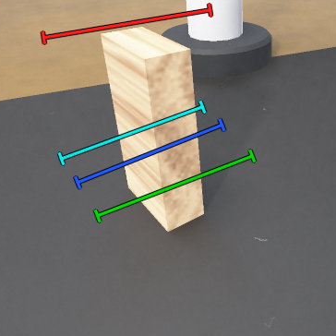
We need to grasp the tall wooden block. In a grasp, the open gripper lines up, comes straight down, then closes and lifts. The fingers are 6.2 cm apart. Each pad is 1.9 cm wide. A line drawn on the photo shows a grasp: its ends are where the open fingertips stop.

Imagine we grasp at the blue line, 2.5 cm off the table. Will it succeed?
Yes
